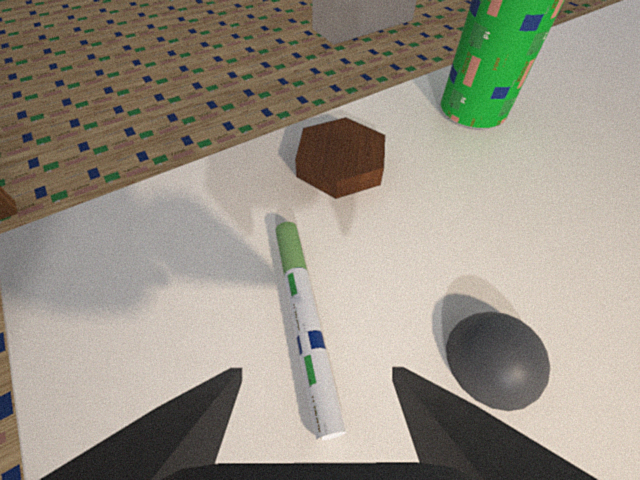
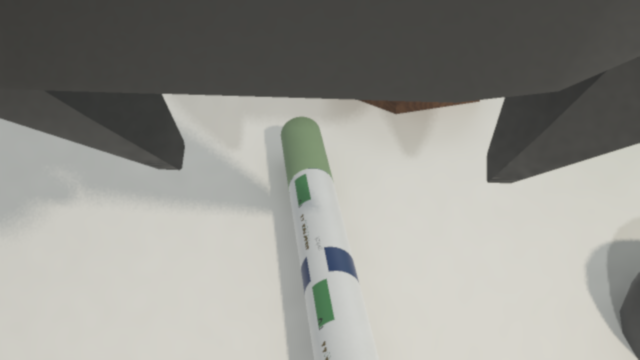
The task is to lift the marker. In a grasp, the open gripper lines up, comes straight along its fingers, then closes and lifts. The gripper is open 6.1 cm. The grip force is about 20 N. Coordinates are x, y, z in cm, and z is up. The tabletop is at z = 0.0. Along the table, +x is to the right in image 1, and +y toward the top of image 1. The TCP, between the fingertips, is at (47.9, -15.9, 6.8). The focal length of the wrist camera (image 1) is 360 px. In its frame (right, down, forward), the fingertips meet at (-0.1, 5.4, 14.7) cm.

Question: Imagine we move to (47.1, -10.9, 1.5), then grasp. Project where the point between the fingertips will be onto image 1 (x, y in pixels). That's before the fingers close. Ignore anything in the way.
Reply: (304, 315)

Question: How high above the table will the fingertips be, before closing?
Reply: 1.5 cm

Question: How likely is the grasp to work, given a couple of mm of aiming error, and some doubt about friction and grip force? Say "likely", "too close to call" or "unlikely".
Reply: unlikely

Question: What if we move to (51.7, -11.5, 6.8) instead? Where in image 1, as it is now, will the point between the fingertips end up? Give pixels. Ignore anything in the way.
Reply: (396, 278)

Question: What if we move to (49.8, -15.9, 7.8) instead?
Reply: (367, 365)

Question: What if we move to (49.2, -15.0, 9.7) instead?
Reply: (352, 322)

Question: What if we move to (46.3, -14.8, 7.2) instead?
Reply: (279, 341)

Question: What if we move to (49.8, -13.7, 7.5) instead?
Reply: (361, 313)

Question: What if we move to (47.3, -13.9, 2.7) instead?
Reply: (305, 356)

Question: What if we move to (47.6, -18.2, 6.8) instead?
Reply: (308, 436)
